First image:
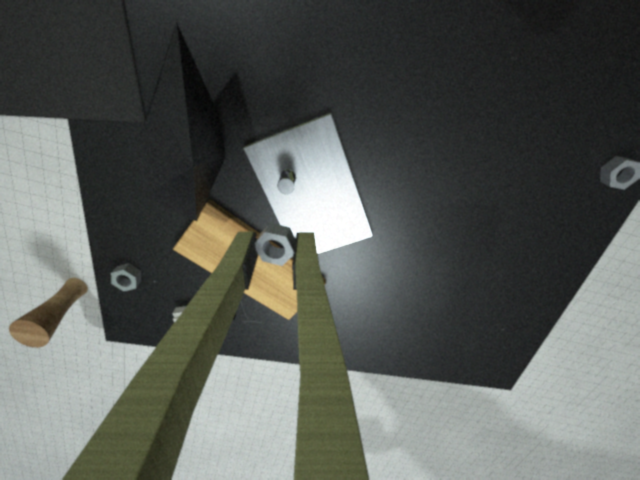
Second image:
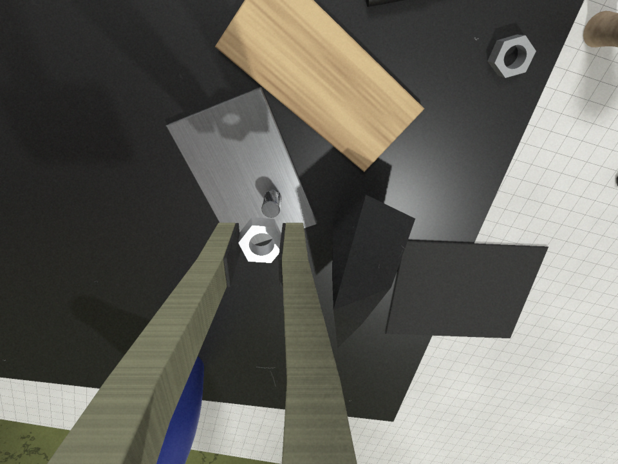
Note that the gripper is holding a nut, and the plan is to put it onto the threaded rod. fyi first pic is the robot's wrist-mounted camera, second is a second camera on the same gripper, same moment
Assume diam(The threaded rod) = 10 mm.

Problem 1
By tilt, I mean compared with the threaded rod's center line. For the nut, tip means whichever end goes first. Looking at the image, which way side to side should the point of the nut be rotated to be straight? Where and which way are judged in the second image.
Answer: Right

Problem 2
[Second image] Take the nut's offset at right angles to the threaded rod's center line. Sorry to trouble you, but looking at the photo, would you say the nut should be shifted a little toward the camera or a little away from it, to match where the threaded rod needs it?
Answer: away

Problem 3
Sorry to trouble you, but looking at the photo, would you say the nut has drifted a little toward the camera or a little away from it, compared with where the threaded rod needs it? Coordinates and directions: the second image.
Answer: toward

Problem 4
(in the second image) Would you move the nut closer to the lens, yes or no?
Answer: No

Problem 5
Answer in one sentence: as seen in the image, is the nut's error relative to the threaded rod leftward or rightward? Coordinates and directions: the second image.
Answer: Its error is leftward.

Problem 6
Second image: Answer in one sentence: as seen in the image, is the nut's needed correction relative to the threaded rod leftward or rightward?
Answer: Its needed correction is rightward.
